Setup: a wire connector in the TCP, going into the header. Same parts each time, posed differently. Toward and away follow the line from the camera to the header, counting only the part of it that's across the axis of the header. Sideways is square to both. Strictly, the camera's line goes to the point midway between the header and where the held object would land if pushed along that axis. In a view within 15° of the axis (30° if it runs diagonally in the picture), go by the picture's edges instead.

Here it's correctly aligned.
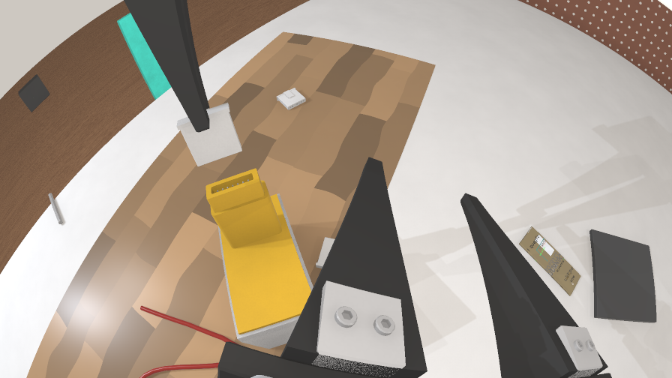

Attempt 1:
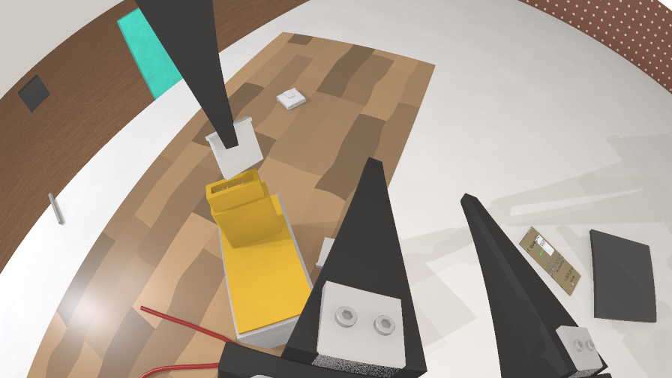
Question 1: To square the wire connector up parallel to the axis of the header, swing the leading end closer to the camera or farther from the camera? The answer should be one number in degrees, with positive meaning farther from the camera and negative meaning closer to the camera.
14.0
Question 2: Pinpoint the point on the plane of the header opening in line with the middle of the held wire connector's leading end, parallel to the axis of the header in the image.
(246, 173)
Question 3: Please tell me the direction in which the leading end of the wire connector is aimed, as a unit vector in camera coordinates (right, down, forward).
[0.21, 0.83, 0.52]
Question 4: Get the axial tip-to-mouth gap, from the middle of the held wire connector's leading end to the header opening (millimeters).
3.4 mm

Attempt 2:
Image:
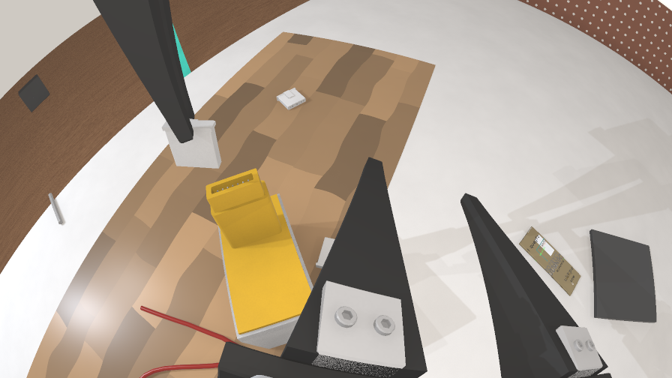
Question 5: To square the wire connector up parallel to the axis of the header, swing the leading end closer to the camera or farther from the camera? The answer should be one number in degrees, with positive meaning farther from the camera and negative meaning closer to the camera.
-8.3
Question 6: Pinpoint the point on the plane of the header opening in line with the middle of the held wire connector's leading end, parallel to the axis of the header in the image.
(211, 189)
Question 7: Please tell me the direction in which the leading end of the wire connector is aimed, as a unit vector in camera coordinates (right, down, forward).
[-0.10, 0.68, 0.73]
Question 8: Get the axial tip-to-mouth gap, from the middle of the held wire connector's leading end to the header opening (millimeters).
18.1 mm
